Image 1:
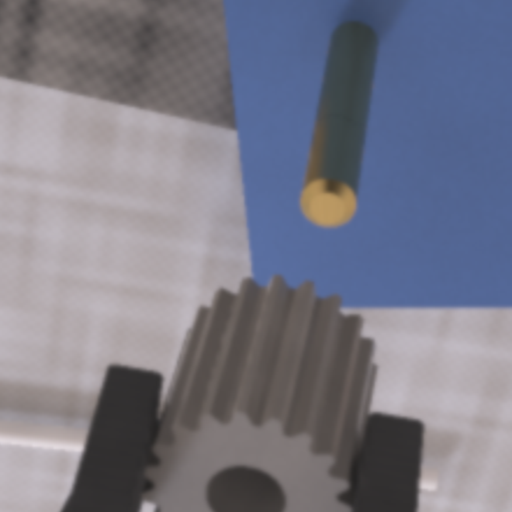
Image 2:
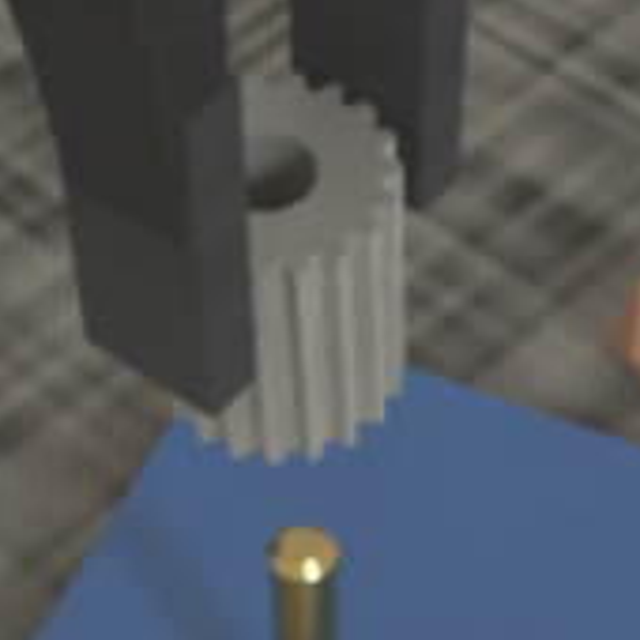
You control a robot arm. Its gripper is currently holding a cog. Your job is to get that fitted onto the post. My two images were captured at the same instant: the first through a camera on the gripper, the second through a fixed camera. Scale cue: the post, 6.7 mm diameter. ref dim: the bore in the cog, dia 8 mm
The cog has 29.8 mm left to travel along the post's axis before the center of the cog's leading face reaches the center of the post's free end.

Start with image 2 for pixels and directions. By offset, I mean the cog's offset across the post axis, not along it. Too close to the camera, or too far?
Too close.
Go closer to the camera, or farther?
Farther.
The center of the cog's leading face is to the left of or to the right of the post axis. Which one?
left
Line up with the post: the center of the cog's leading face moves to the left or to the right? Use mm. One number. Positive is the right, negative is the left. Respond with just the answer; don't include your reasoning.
1
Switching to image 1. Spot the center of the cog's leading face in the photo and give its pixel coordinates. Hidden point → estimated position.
[281, 356]
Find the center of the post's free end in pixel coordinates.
[327, 208]
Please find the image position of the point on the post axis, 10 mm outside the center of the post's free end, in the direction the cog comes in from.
[319, 254]
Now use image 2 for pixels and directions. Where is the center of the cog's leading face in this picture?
[283, 364]
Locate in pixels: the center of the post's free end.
[301, 544]
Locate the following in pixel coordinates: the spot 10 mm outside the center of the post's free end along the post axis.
[299, 483]
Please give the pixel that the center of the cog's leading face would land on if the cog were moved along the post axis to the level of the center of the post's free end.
[292, 563]
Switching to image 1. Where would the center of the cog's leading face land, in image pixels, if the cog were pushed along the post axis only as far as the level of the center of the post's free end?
[307, 209]
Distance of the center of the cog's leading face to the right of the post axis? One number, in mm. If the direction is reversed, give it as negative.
-2
